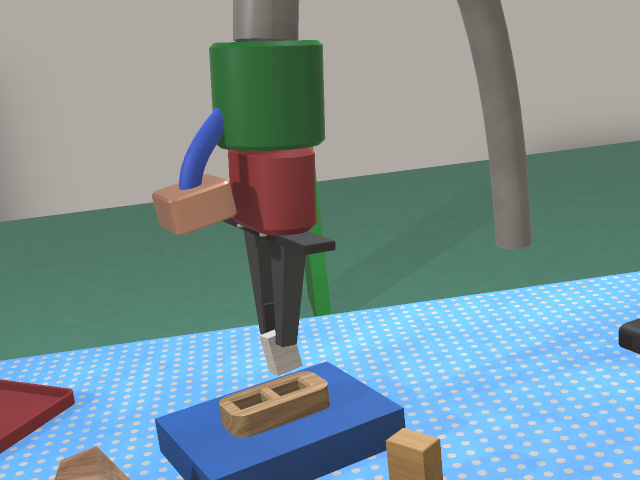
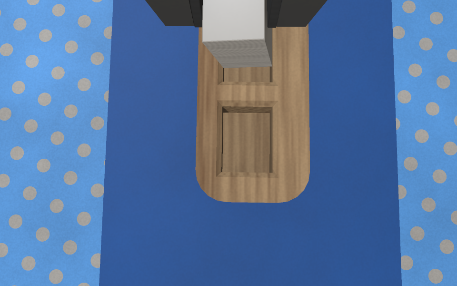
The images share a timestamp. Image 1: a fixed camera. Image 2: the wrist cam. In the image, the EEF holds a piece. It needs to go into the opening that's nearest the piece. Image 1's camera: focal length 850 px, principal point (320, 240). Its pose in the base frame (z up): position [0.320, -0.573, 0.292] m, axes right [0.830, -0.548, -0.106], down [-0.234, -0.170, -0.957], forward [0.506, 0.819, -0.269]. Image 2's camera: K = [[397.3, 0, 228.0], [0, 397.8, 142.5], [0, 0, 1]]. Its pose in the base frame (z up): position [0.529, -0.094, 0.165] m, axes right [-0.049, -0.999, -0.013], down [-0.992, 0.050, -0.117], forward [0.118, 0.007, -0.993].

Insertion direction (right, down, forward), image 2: [0.01, 0.12, 0.99]

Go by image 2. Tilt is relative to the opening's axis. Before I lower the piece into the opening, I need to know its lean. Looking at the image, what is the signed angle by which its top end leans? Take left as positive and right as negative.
9°

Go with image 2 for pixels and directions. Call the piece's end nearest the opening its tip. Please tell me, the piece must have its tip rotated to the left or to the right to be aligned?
To the left.
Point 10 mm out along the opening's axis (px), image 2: (249, 36)
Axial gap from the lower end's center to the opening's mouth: 12.7 mm

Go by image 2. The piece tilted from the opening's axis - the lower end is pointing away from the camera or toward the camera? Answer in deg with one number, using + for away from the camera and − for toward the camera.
6

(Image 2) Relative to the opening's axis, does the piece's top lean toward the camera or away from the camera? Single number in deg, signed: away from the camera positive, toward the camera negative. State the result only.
-6
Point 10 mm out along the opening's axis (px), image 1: (287, 372)
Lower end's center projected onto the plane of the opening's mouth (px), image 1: (288, 386)

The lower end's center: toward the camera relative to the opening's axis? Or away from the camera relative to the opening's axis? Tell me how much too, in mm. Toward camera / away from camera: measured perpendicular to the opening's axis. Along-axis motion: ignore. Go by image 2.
Toward, 0.5 mm
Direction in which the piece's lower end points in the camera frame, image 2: [0.17, 0.03, 0.98]
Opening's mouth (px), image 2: (248, 48)
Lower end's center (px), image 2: (247, 34)
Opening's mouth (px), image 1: (289, 386)

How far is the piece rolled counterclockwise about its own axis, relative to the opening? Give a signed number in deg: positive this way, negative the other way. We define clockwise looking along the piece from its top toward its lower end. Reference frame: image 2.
0
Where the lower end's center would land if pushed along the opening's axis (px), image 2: (246, 50)
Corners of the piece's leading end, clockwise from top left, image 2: (224, 3), (272, 0), (272, 66), (223, 68)
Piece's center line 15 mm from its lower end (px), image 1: (280, 348)
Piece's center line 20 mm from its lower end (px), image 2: (237, 9)
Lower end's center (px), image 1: (286, 369)
